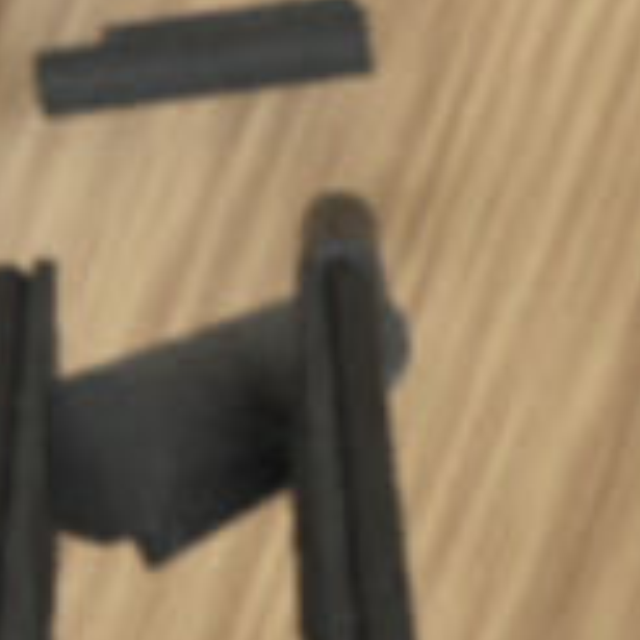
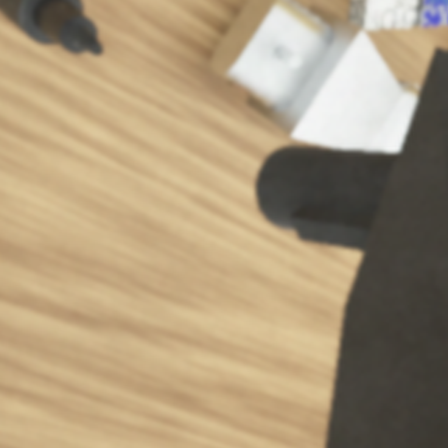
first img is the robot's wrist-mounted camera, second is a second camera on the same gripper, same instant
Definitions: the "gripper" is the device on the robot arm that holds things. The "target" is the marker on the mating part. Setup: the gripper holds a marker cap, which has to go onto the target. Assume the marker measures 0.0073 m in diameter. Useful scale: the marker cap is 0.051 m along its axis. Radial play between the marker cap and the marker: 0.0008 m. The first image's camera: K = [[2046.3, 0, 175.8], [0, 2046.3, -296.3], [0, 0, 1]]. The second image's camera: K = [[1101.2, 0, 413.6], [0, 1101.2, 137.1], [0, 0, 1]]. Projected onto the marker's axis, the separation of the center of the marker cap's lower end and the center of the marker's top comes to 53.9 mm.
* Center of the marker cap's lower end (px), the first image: (352, 341)
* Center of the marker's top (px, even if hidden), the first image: (340, 309)
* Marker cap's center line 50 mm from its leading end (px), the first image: (105, 453)
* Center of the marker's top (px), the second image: (97, 49)
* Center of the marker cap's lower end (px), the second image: (290, 187)
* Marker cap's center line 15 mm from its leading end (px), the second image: (362, 195)
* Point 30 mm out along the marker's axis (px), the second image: (177, 113)
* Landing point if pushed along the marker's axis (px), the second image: (123, 58)
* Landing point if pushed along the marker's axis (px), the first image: (347, 266)
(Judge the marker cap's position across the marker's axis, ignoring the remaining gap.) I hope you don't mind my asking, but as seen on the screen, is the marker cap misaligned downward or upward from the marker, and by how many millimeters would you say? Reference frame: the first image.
Upward, 4.7 mm
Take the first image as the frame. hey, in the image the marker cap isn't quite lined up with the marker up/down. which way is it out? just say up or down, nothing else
up
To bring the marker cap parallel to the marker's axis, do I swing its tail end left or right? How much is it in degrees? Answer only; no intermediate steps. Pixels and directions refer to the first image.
Right, 19 degrees
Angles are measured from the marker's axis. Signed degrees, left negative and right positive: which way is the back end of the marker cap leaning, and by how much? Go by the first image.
-19°
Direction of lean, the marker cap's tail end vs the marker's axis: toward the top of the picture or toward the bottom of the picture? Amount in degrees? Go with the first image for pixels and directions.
0 degrees
